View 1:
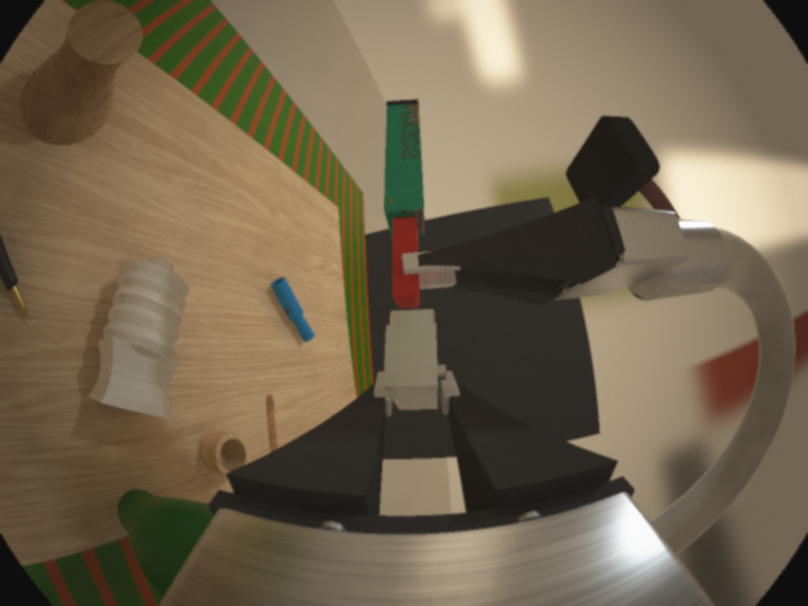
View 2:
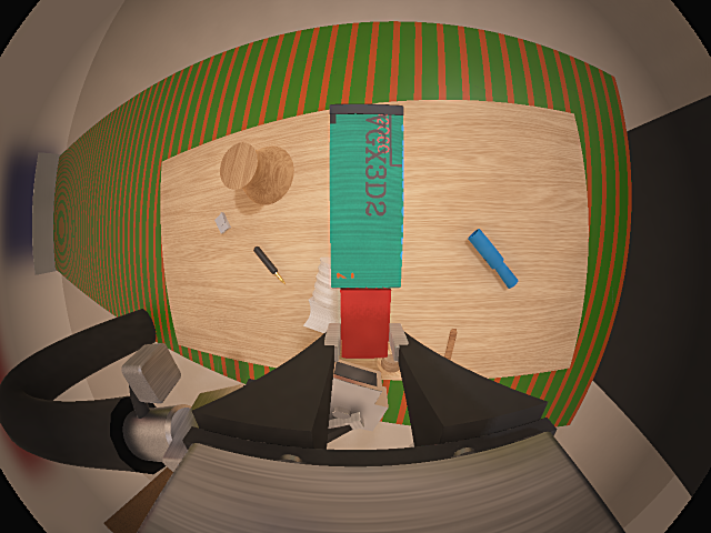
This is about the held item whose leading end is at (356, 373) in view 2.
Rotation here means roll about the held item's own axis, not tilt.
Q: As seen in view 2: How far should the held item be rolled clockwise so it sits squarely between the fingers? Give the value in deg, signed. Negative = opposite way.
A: -5.7
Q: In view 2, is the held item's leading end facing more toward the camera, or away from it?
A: Toward
